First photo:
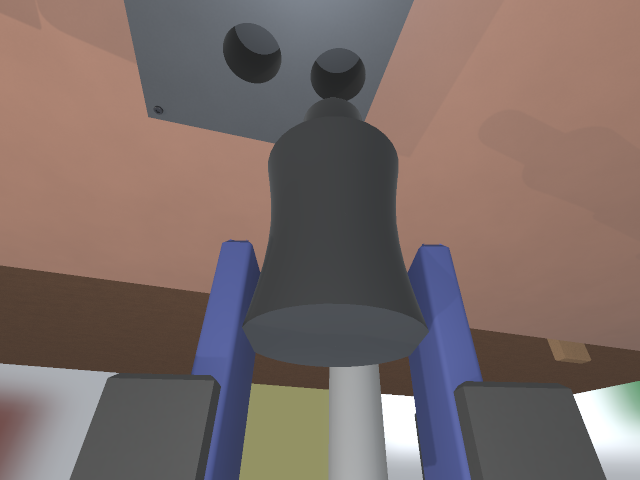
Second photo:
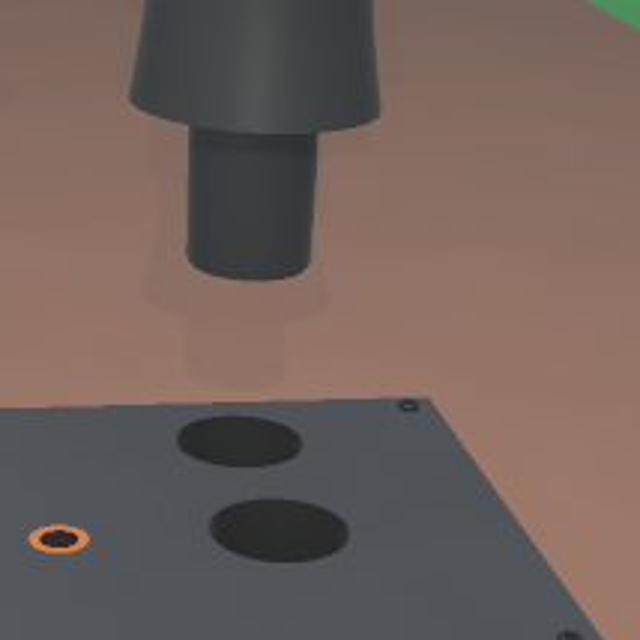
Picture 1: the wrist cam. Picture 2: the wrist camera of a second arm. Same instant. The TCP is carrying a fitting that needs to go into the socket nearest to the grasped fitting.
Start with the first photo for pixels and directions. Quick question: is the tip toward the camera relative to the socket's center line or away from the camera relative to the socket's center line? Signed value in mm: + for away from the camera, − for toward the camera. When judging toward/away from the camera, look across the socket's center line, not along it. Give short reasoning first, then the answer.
The first photo: tip at (332, 123), socket at (337, 77)
The second photo: tip at (248, 262), socket at (239, 440)
Let g be the gap along the axis, d the offset away from the first photo's camera, and s the offset to the right in the first photo
s ≈ -2.3 mm
In the first photo it looks 14.8 mm out along the axis: 0.47 g + 0.88 d + 0.01 s = 14.8
In the second photo it looks 29.8 mm out along the axis: 0.92 g + 0.19 d + 0.35 s = 29.8
Solving: g = 33.5 mm, d = -1.0 mm
So: -1.0
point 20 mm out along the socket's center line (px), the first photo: (338, 104)
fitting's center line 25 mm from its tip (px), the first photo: (332, 171)
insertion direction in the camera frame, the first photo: [0.02, -0.81, 0.58]
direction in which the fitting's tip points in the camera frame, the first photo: [0.02, -0.81, 0.58]
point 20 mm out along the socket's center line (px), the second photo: (244, 334)
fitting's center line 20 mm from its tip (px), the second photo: (253, 139)
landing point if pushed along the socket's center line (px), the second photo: (240, 446)
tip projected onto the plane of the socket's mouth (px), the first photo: (332, 75)
